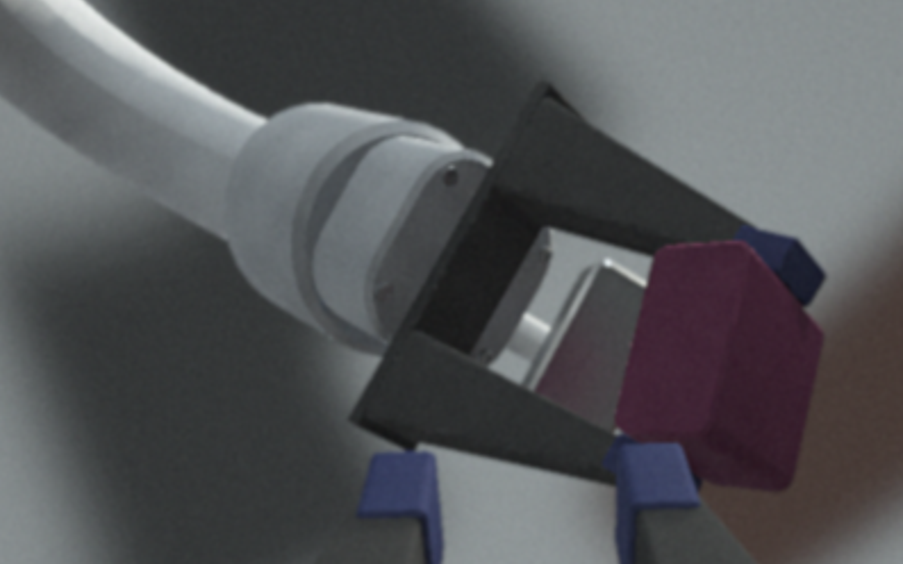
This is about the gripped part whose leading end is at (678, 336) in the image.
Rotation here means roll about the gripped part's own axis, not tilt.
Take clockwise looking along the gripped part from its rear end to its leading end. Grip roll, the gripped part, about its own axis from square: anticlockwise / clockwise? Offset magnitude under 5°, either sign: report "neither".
Clockwise
